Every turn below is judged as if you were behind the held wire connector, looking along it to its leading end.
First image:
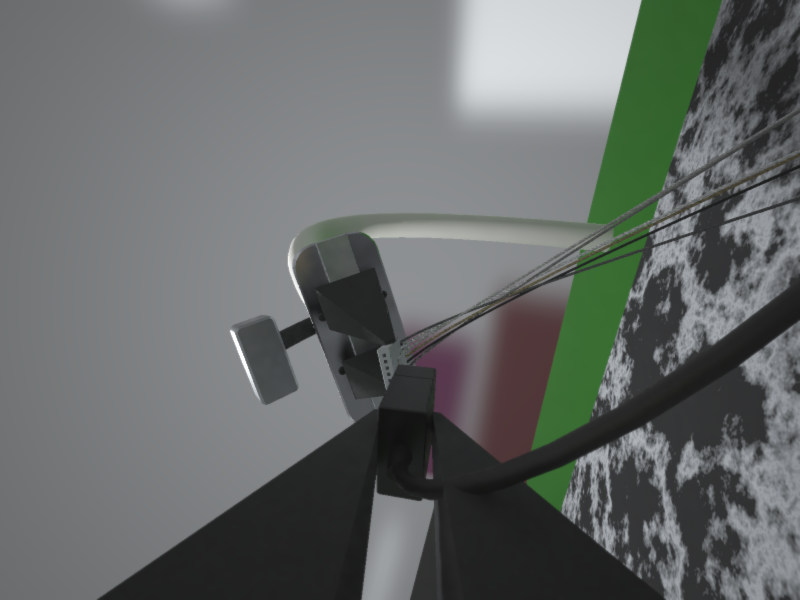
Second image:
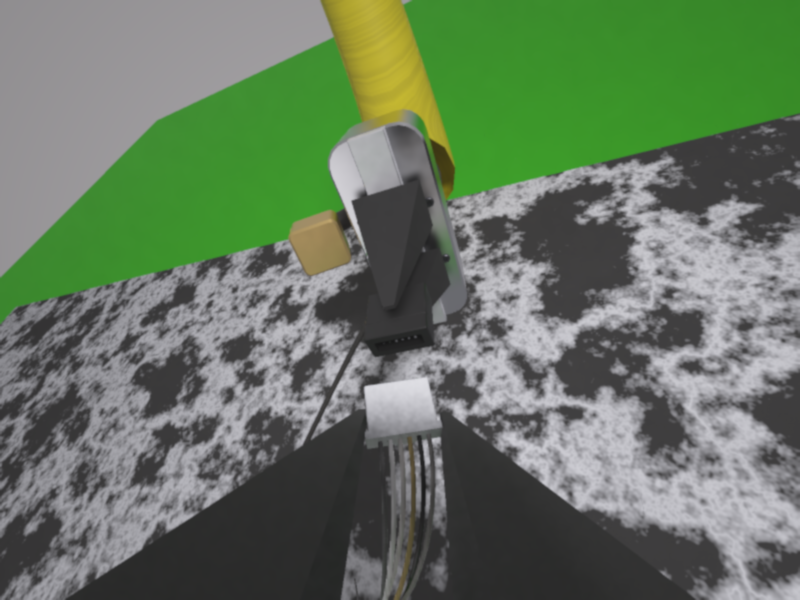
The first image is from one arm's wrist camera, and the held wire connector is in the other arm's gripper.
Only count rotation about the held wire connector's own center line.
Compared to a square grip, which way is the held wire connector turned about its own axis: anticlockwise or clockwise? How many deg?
anticlockwise, 3°
